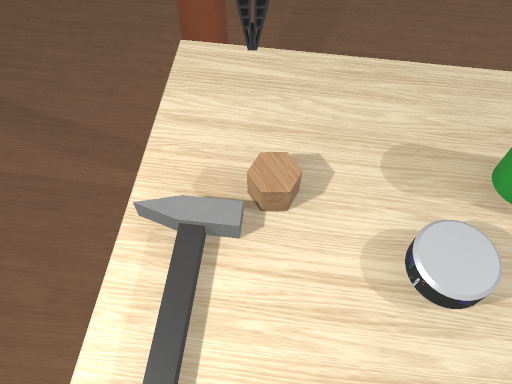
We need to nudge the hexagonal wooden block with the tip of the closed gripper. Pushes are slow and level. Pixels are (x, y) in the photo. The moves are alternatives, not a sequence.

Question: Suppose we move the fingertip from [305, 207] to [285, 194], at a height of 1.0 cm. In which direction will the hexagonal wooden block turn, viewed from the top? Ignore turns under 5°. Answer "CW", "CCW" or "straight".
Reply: straight

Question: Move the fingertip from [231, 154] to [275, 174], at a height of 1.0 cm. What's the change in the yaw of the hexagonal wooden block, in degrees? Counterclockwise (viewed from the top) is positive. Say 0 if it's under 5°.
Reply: -33

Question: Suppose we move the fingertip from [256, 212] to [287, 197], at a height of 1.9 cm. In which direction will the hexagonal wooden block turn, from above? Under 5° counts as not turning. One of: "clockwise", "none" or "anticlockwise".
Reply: anticlockwise
